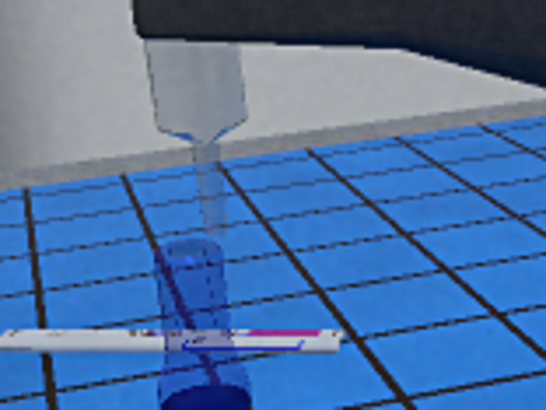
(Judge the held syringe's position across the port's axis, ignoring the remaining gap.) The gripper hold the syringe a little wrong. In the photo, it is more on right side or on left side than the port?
Right side
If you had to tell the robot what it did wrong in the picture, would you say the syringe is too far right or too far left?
I'd say it's too far right.
